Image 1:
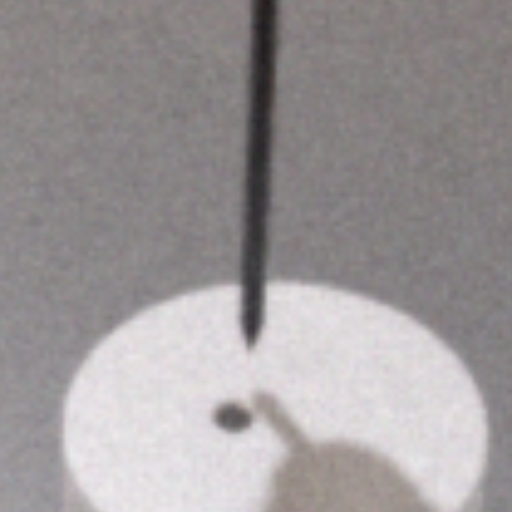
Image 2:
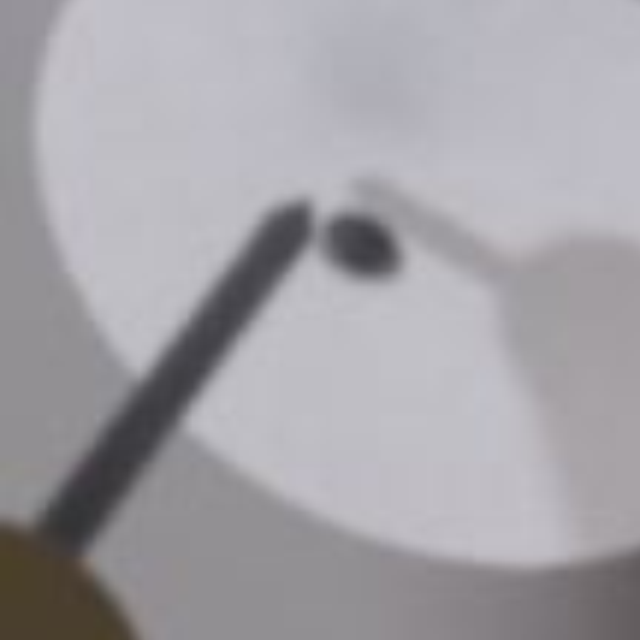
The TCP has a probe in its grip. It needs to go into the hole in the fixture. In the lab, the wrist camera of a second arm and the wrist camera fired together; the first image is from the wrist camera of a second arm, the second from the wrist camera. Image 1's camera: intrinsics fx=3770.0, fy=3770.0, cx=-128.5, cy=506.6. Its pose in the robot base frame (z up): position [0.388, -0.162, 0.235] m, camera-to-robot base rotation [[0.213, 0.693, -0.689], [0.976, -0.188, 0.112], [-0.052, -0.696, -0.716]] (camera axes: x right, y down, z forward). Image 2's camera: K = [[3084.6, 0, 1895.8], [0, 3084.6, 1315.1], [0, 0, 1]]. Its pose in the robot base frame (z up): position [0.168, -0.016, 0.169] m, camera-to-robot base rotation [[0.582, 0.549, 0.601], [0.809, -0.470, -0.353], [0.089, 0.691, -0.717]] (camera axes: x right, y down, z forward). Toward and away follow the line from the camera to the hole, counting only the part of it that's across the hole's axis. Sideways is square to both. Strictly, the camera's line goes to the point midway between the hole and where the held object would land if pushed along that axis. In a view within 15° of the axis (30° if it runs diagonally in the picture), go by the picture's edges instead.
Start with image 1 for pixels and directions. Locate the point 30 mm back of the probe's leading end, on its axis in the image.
(263, 44)
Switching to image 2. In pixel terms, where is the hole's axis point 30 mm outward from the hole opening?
(155, 591)
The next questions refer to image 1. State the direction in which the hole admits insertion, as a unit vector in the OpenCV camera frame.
[0.05, 0.70, 0.72]
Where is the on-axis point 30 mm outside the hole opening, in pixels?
(240, 121)
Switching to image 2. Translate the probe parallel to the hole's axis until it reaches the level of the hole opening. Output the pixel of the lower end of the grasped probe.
(330, 168)
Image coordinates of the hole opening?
(360, 250)
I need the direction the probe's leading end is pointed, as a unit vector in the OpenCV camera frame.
[-0.09, -0.66, 0.74]
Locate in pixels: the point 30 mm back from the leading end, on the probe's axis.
(72, 519)
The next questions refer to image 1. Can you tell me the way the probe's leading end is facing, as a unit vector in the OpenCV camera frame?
[0.04, 0.72, 0.69]
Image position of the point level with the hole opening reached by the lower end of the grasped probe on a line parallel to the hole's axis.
(249, 383)
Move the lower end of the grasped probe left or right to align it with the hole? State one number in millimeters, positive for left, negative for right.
+1
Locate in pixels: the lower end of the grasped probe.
(250, 352)
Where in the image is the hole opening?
(233, 415)
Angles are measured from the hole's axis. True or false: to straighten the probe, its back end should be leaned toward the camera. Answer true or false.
true
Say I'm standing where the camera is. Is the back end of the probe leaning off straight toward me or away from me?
Away
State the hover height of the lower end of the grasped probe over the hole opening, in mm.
3 mm
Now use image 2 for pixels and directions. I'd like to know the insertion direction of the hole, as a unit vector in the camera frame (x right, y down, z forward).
[-0.09, -0.69, 0.72]
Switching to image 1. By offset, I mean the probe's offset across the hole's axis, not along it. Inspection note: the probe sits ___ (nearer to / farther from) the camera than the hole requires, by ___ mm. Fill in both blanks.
Farther from, 4 mm
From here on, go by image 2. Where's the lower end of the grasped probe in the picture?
(309, 200)
